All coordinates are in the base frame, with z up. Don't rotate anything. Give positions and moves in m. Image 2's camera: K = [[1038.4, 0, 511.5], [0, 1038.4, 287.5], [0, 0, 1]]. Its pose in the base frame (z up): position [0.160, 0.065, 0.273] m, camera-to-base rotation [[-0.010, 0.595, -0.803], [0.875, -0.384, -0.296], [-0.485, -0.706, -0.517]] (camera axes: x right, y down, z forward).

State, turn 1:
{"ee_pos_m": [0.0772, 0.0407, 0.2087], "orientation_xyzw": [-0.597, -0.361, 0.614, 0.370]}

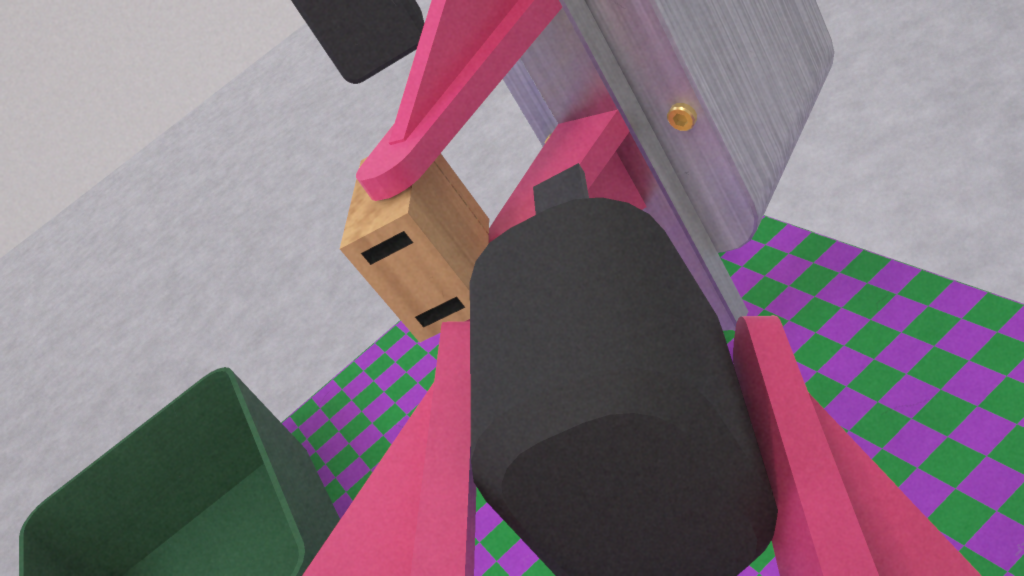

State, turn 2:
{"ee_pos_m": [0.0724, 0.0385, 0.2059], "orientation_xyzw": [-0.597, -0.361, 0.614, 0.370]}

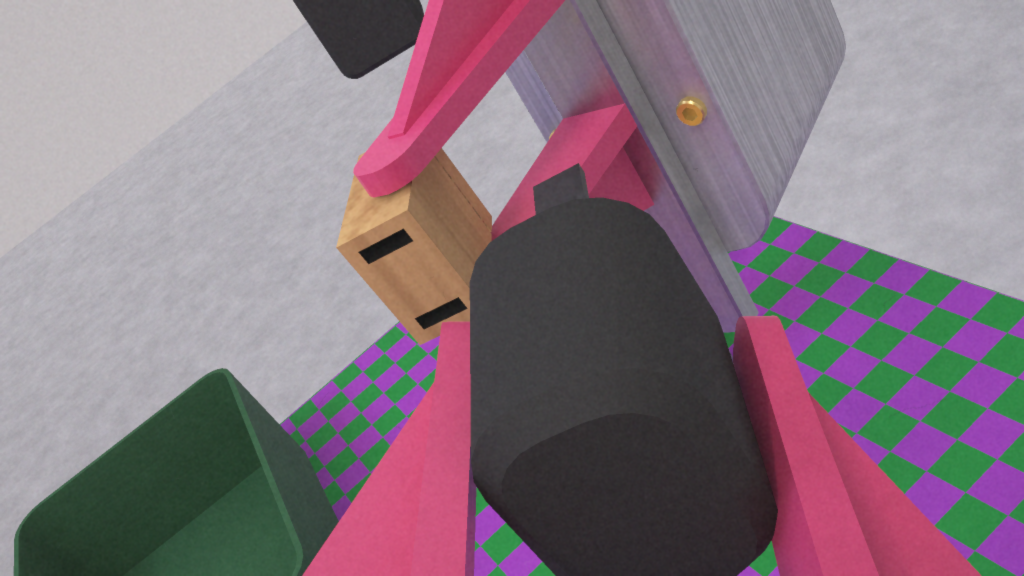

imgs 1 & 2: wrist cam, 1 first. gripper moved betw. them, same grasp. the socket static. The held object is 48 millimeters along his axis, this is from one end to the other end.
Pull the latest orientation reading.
[-0.597, -0.361, 0.614, 0.370]
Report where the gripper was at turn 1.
[0.0772, 0.0407, 0.2087]
